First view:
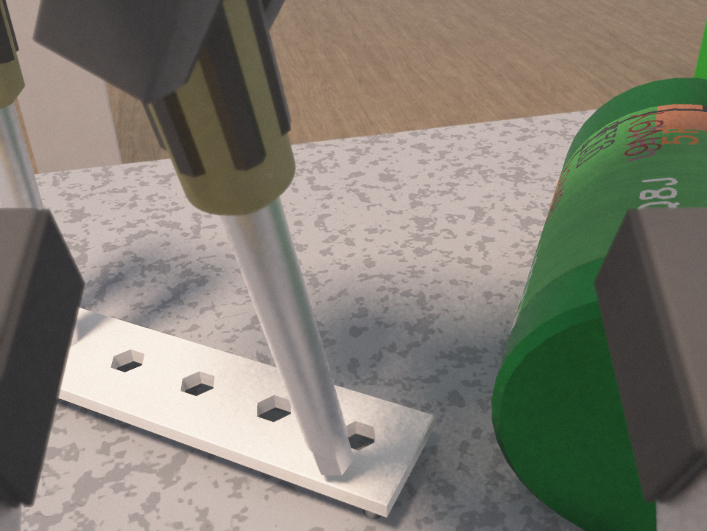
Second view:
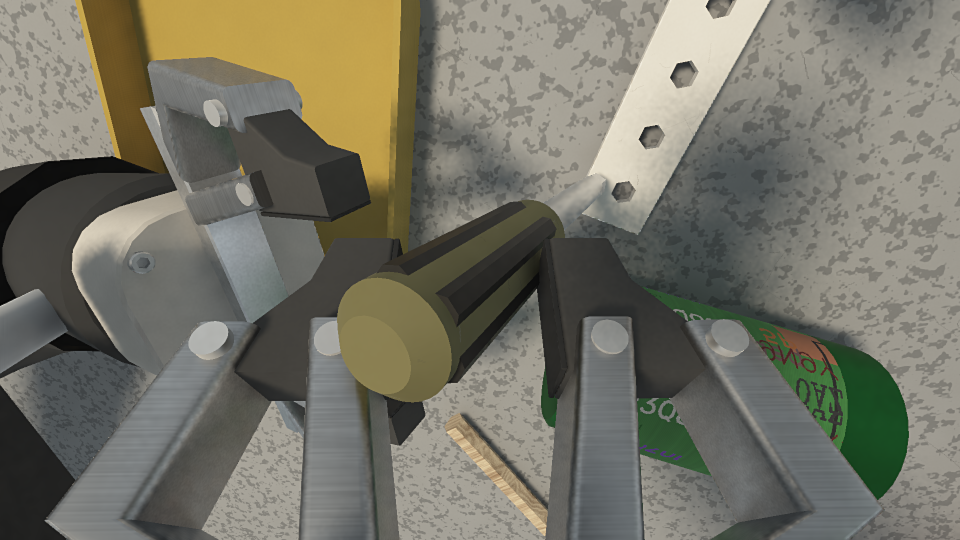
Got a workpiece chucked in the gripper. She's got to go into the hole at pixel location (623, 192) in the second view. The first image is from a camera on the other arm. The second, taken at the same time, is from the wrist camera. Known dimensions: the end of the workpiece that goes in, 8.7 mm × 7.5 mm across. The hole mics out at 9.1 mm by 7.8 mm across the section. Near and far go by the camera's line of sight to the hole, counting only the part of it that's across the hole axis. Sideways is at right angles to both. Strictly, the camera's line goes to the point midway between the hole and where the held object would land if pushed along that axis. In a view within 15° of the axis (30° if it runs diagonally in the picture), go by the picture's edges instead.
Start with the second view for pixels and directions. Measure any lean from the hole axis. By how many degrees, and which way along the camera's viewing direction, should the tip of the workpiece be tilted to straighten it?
12.0° toward the camera
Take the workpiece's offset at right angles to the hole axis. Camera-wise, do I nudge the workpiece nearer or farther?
farther
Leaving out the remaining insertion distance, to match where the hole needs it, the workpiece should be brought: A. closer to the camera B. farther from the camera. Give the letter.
B
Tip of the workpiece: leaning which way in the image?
Right
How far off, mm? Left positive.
7.9 mm
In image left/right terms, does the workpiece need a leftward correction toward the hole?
No
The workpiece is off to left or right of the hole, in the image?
Left
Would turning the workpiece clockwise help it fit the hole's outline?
Yes.
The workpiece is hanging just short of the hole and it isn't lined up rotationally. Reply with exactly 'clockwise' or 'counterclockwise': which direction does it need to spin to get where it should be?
clockwise
